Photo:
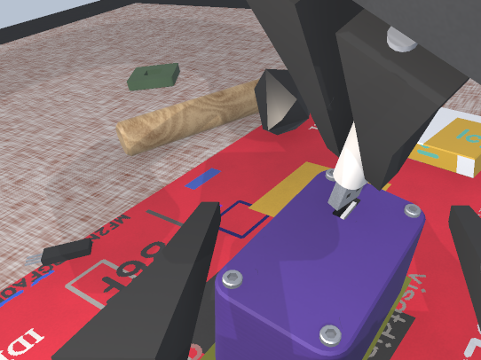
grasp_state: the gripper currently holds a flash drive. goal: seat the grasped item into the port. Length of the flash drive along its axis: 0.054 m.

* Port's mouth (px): [346, 206]
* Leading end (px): [343, 199]
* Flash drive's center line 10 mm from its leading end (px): [352, 179]
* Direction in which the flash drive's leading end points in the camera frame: [-0.26, 0.70, 0.67]
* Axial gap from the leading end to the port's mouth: 2.4 mm
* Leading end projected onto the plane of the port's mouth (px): [342, 204]
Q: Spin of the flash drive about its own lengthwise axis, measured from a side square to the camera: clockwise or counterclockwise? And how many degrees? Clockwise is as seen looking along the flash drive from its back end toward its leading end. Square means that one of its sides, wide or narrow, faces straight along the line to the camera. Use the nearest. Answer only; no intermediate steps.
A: Clockwise, 23.4°
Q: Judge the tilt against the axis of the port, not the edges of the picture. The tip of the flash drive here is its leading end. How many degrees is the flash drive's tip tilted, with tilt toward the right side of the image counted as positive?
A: -8.8°
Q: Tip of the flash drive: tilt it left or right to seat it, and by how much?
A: Right by 8.8°
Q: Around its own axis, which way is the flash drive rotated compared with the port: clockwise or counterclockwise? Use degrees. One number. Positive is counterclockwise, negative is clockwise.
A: -11.7
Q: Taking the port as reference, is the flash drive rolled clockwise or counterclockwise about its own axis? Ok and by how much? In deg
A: Clockwise, 11.7°
